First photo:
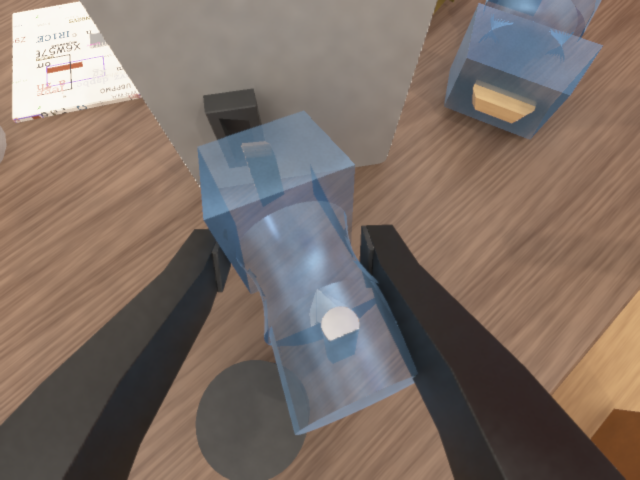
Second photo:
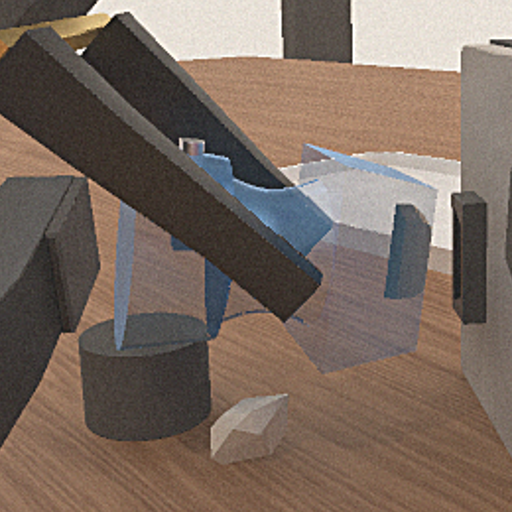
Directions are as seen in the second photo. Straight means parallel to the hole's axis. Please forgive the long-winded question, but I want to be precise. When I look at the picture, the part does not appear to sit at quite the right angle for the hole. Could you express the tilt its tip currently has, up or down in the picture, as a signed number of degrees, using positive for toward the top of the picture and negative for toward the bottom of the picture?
-5°
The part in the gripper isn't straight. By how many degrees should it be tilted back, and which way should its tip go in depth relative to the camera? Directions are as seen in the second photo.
14°, tip toward the camera
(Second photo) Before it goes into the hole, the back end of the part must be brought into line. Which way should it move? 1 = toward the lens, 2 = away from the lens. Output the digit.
2
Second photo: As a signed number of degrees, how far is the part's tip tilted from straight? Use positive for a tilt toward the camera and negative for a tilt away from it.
-14°
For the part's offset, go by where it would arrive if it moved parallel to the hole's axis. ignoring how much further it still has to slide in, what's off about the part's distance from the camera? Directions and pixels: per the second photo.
it's too close
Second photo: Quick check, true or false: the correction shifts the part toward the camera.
False
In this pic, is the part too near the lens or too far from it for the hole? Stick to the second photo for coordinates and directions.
Too near
